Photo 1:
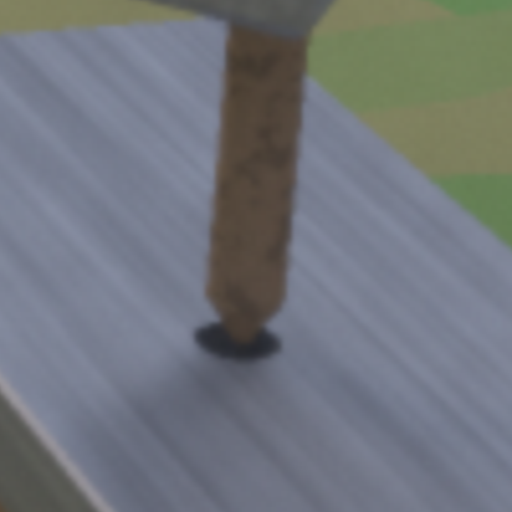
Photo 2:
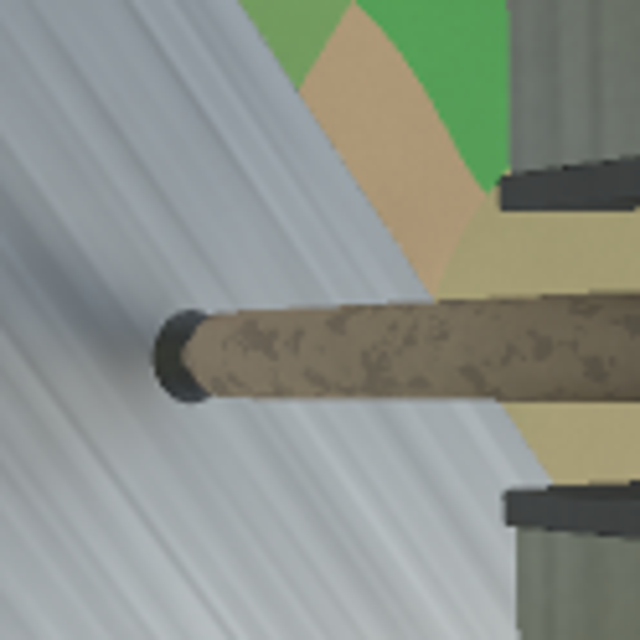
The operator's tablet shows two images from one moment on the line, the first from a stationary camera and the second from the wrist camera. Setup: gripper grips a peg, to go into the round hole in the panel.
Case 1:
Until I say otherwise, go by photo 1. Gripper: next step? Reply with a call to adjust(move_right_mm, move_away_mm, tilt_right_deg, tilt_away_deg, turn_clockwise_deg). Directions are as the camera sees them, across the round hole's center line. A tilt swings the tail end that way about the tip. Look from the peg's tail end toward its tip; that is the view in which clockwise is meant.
adjust(-0.2, 0.1, 0, 0, 0)
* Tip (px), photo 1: (241, 340)
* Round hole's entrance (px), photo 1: (237, 340)
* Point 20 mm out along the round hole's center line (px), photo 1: (264, 34)
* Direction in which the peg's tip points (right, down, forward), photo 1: [-0.03, 0.94, 0.33]
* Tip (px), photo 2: (189, 355)
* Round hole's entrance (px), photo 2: (191, 357)
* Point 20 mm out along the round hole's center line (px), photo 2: (486, 351)
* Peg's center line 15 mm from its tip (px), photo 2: (399, 351)
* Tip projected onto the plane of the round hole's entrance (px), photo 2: (187, 355)
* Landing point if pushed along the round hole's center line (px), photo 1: (241, 342)
